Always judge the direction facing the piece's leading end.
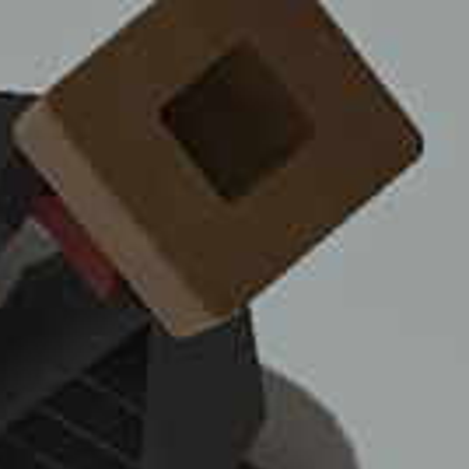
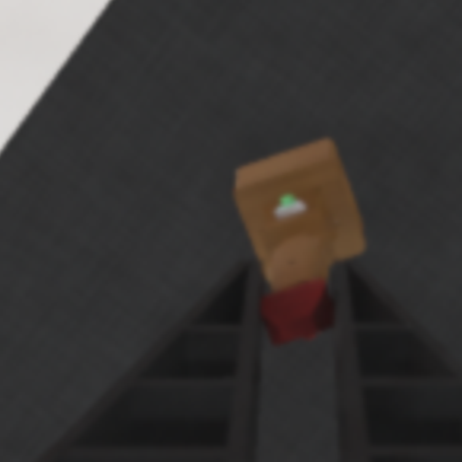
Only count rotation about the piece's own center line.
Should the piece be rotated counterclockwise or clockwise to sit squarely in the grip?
Counterclockwise

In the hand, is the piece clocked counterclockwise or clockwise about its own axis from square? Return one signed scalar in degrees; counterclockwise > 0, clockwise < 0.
-20
